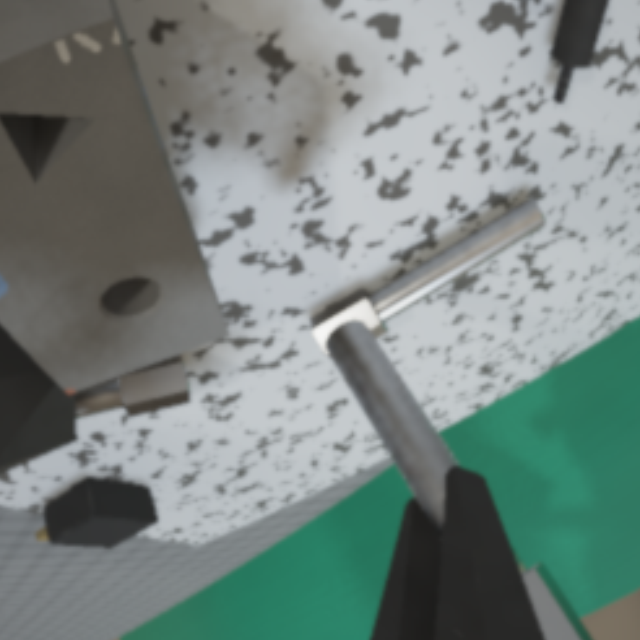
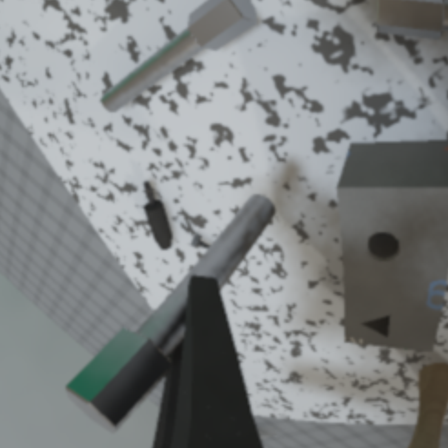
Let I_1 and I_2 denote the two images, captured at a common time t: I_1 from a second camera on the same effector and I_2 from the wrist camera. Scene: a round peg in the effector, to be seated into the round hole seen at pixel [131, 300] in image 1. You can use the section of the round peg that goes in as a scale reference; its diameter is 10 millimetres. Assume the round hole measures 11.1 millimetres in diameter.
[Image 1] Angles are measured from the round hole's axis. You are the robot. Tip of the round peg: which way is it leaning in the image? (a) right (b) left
b
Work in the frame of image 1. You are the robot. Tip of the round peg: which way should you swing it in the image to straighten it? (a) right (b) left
a
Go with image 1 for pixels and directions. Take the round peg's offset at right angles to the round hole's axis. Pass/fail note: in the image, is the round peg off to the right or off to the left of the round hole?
Off to the right
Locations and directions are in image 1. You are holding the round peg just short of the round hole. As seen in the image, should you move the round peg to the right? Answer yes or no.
No
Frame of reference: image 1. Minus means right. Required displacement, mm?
36.7 mm
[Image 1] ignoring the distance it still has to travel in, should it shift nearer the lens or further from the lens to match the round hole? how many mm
nearer the lens, 22.2 mm
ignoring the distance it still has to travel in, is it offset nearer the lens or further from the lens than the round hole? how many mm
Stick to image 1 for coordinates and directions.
further from the lens, 22.2 mm
